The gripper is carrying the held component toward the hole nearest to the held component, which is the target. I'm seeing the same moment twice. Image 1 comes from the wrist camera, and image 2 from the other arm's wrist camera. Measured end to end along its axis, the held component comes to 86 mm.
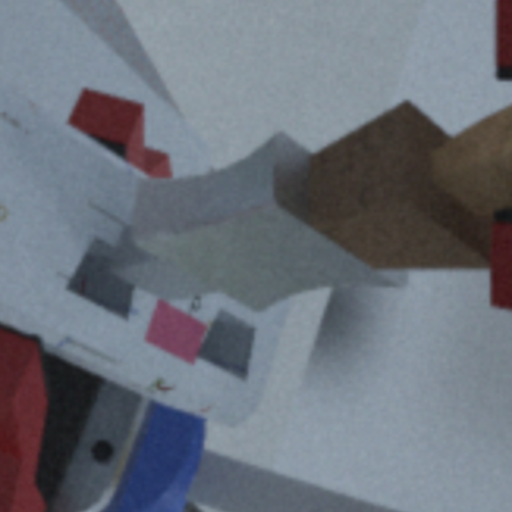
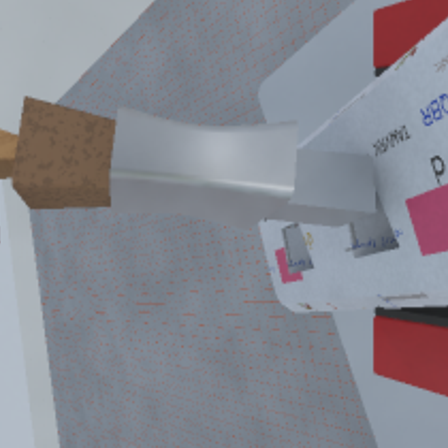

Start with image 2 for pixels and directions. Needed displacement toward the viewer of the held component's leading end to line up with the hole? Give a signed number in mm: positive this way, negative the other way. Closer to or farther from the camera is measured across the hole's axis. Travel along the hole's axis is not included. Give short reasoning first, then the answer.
Image 2: tip at (359, 192), hole at (366, 222)
Image 1: tip at (139, 263), hole at (107, 277)
Let g be the gap along the axis, d the offset away from image 2's camera, and s the offset downward in image 2
s ≈ -4.8 mm
In image 2 it looks 0.0 mm out along the axis: 0.91 g + 0.42 d + 0.01 s = 0.0
In image 1 it looks 4.8 mm out along the axis: 0.68 g - 0.69 d - 0.25 s = 4.8
Solving: g = 1.7 mm, d = -3.6 mm
Answer: -3.6
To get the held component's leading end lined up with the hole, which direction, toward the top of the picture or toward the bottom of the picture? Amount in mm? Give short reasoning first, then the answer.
Tip at (359, 192), hole at (366, 222)
Gap along the axis ≈ 1.7 mm
Pushed straight in, it lands at (370, 190)
Its miss has a component of 30.6 px toward the top of the picture
Scale that way ≈ 6.38 px/mm
Offset = 30.6 / 6.38 = 4.8 mm
Answer: Down, 4.8 mm
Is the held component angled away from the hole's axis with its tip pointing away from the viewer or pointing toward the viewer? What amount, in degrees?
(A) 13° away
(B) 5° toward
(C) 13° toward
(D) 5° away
B
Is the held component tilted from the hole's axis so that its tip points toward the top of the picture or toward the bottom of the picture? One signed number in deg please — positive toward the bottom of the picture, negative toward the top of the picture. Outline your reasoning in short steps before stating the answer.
Tip at (359, 192)
50 mm back along its center line: (43, 159)
If it were straight, that would be at (43, 245)
The difference has a component of 87.1 px toward the top of the picture
At about 5.96 px/mm, that's 87.1 / 5.96 = 14.6 mm
Its back end leans asin(14.6 / 50) = 17° that way, so its tip points toward the bottom of the picture
Answer: +17
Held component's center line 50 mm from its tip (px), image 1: (432, 191)
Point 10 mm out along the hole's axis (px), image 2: (302, 232)
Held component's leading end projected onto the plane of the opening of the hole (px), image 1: (132, 262)
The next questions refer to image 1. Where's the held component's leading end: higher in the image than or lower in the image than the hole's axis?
Higher
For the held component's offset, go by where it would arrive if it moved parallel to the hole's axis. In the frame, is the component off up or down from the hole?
up
